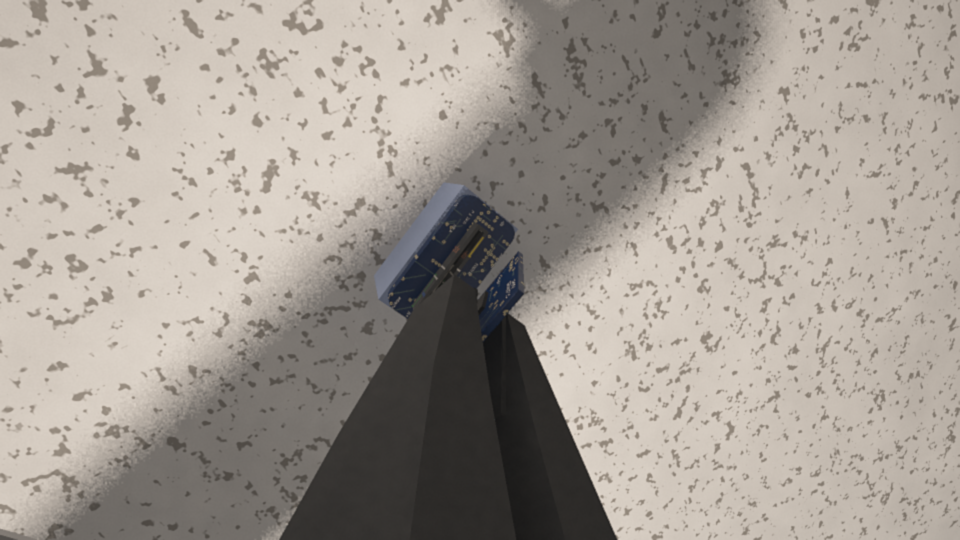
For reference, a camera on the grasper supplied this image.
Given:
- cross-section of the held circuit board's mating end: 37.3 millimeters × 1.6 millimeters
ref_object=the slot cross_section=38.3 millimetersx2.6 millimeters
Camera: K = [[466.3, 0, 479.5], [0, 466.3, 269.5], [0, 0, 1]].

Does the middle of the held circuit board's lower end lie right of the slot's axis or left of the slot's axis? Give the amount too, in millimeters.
0 mm
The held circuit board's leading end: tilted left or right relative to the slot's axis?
Right
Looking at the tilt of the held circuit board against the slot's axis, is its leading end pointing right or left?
Right
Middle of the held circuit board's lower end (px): (480, 300)
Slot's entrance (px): (451, 271)
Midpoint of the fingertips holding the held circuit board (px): (470, 314)
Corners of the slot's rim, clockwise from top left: (479, 229), (484, 233), (423, 313), (418, 310)
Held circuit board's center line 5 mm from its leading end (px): (478, 305)
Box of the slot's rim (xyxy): [418, 229, 484, 313]
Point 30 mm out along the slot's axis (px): (469, 290)
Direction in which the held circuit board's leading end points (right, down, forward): [0.08, -0.22, 0.97]
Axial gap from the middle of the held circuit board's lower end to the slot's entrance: 42 mm
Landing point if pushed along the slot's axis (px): (451, 271)
